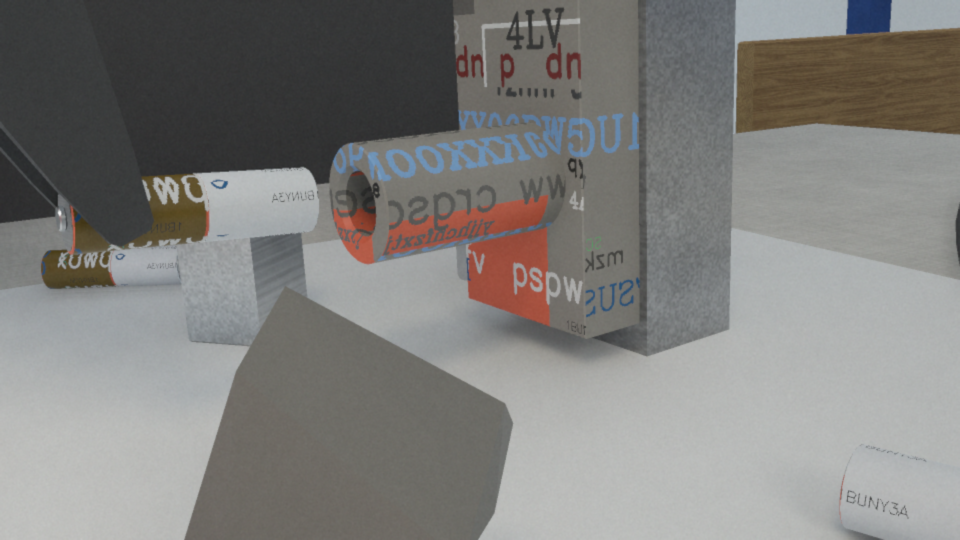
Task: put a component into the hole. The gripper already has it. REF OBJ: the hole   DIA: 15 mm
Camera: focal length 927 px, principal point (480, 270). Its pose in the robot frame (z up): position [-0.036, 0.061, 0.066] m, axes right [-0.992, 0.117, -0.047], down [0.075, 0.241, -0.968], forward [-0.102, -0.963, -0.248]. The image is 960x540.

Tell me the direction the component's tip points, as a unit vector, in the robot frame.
[-0.89, -0.45, -0.07]
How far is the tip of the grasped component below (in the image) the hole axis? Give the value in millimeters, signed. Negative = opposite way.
-2.8
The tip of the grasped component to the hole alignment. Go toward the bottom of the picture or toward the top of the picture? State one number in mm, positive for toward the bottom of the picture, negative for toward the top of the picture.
2.8
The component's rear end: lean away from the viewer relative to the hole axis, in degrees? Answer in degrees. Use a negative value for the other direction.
1
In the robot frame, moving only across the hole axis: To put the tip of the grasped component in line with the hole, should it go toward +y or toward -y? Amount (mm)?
3.4 mm +y
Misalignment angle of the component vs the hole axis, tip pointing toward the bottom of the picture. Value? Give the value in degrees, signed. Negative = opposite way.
4
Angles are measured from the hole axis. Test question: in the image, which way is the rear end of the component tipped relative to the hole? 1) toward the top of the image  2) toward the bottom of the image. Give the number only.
1
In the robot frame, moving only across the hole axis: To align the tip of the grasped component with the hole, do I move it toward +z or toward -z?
-z
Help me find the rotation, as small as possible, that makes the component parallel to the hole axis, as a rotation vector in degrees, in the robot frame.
[-2, 3, 2]
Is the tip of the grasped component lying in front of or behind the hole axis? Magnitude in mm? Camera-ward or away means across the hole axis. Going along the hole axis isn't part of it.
3.5 mm behind
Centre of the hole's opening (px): (356, 204)
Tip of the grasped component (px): (307, 199)
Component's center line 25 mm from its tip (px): (194, 208)
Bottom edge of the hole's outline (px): (362, 237)
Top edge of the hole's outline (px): (351, 171)
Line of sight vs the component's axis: 67 degrees
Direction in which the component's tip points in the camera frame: [0.83, -0.11, 0.54]
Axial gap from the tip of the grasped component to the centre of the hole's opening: 10.1 mm
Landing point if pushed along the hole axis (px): (347, 193)
